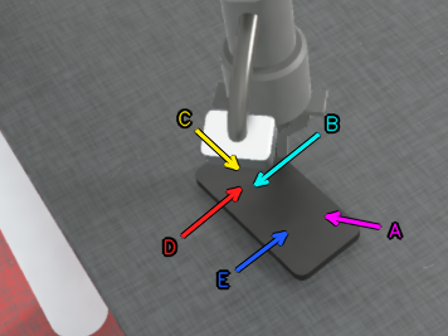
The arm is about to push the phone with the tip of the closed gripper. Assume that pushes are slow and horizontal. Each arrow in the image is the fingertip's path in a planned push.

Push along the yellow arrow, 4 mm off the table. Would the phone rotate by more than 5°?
No.
